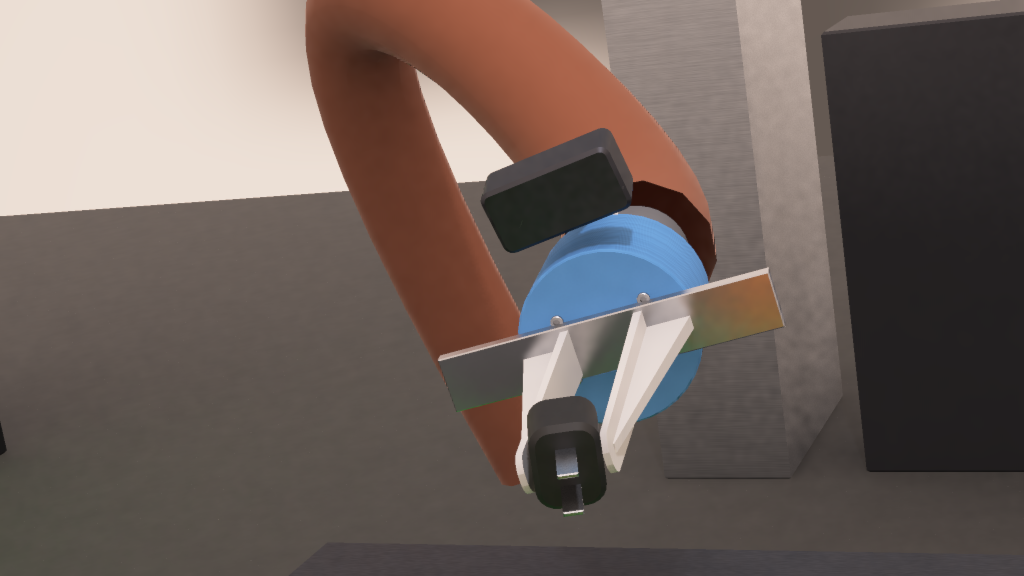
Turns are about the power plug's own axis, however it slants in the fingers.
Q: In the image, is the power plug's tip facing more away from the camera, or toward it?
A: Toward
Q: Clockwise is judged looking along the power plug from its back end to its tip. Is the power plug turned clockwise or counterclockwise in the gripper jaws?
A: Counterclockwise
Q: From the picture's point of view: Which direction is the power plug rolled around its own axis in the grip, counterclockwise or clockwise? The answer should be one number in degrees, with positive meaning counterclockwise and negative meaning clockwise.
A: -11
